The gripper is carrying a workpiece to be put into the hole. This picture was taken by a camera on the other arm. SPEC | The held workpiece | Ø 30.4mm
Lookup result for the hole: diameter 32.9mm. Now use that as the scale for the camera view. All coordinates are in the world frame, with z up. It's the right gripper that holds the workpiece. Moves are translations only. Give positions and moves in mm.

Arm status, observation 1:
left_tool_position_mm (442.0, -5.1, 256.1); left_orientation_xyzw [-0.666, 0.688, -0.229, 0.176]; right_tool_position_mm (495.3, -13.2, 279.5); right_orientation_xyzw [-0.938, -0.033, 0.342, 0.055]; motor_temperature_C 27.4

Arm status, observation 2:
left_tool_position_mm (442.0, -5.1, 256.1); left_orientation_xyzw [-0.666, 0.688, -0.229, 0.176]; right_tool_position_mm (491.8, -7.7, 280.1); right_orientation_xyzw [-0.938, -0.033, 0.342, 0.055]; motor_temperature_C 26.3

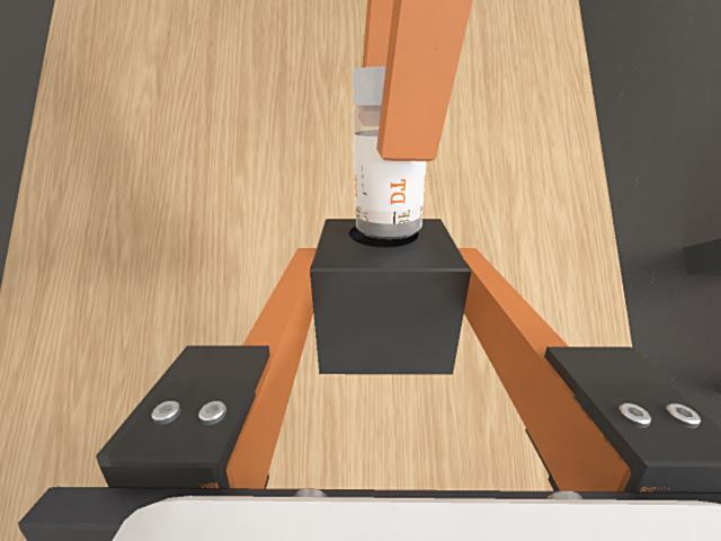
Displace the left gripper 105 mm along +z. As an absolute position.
(442.0, -5.1, 361.1)

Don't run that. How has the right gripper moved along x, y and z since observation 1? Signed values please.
(-3.5, 5.5, 0.6)
